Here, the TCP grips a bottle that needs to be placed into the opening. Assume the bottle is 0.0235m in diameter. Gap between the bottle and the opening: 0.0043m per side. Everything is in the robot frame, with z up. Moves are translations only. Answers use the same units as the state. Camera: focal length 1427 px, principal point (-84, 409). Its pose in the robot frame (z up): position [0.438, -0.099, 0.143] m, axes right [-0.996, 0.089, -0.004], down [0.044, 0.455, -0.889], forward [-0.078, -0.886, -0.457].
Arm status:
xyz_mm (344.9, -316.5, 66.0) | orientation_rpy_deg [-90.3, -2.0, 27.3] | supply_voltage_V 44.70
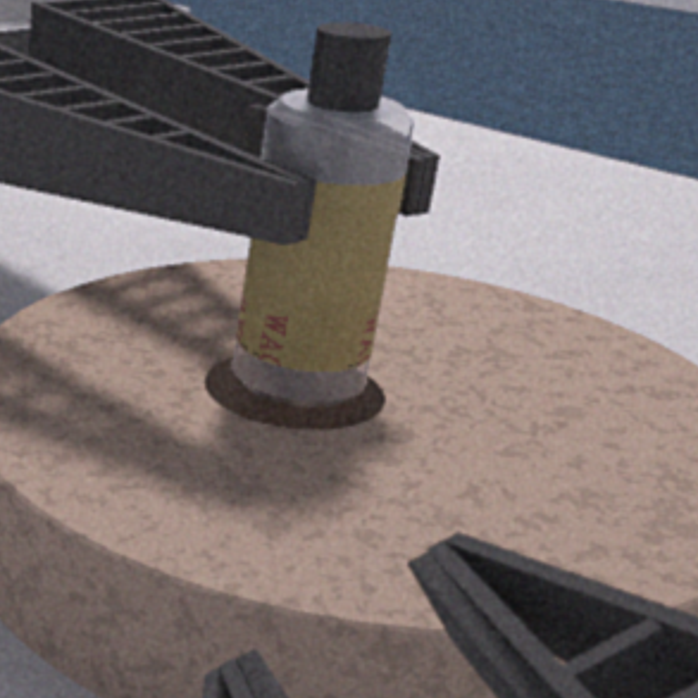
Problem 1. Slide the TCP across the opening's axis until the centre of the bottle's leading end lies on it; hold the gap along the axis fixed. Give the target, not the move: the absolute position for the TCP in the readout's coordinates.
(344.6, -318.4, 66.0)
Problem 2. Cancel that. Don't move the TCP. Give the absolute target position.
(344.9, -316.5, 66.0)
